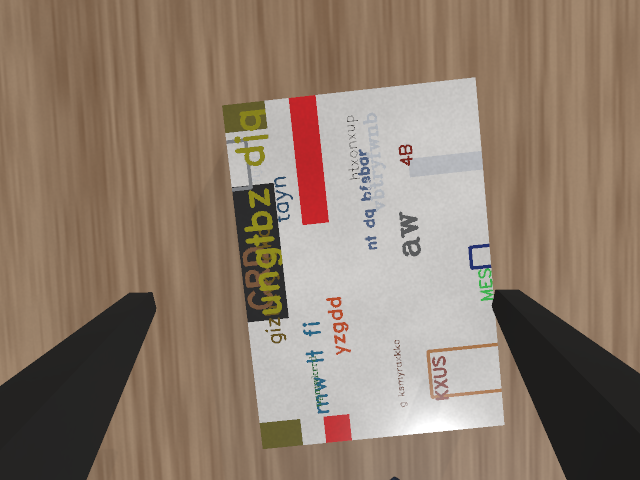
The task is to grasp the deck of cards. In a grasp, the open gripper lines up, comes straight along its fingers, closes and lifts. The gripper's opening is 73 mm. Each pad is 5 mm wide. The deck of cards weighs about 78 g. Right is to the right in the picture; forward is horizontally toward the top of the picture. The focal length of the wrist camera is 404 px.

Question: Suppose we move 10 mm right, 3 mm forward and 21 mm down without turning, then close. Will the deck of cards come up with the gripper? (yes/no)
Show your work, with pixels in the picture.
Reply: Open fingertips: (225, 271) and (499, 269)
Their height above the table: 12 mm
Way in: clear.
The fingers overlap it by 8 mm from their tips.
Width at the pads: 63 mm
Once gripped, the pads press on it about 5° from head-on.
Weight: about 78 g
Center of mass: (362, 264)
The pads can hold that.
Answer: yes
